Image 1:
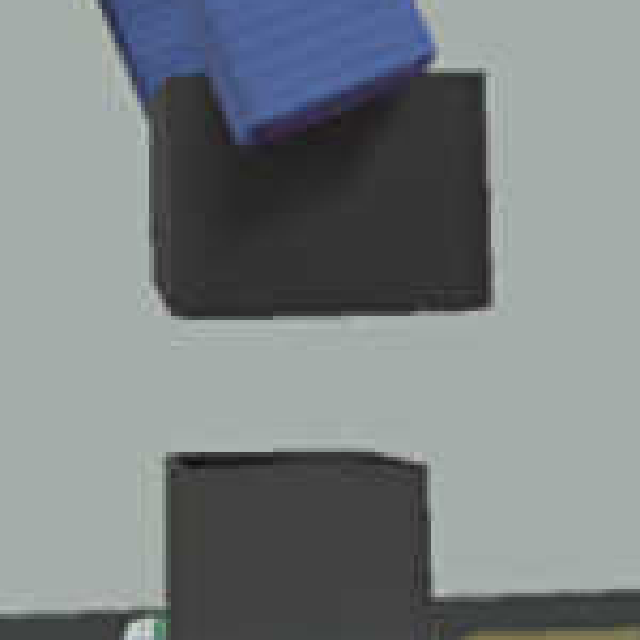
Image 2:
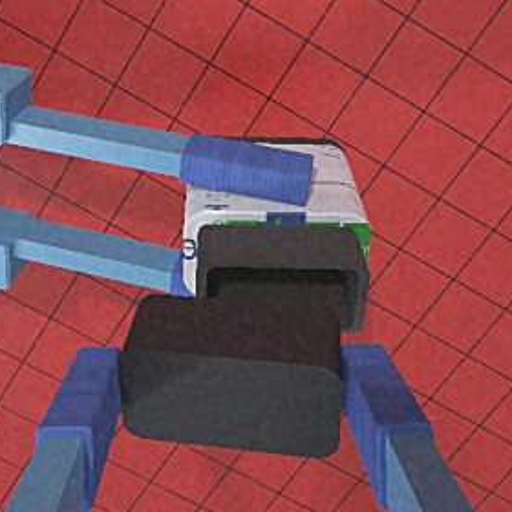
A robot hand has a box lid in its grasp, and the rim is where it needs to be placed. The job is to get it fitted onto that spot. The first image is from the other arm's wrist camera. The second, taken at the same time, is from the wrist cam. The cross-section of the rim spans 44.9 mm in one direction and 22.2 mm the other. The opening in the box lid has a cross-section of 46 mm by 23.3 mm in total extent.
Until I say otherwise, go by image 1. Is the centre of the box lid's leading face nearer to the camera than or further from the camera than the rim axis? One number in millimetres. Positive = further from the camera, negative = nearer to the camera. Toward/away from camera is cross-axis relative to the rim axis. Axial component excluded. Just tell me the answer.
-11.8
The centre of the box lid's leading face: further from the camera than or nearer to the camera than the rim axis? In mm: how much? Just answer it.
Nearer, 11.8 mm
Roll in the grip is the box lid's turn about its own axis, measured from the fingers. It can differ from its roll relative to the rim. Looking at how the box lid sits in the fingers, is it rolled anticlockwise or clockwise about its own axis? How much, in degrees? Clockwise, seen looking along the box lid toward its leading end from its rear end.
Clockwise, 0.1 deg
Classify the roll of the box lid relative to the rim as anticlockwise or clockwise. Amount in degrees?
Anticlockwise, 2.2 deg
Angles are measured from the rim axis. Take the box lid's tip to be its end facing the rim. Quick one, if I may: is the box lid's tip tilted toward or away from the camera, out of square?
Away
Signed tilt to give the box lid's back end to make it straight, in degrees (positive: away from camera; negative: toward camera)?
+7.9°
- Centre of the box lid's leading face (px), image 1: (300, 293)
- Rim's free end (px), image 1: (281, 458)
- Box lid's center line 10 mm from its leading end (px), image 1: (298, 183)
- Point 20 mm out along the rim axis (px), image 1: (278, 249)
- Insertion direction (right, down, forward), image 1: [0.02, 0.98, -0.21]
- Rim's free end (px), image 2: (281, 298)
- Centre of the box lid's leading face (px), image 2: (237, 343)
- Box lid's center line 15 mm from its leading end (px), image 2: (229, 391)
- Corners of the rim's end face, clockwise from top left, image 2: (196, 261), (371, 265), (362, 333), (195, 330)
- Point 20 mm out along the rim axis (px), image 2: (288, 356)
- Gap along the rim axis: 15.0 mm
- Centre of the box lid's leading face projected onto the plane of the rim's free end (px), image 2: (235, 301)
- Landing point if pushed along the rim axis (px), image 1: (304, 463)
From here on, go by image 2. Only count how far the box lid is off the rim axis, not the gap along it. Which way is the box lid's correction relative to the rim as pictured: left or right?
Right
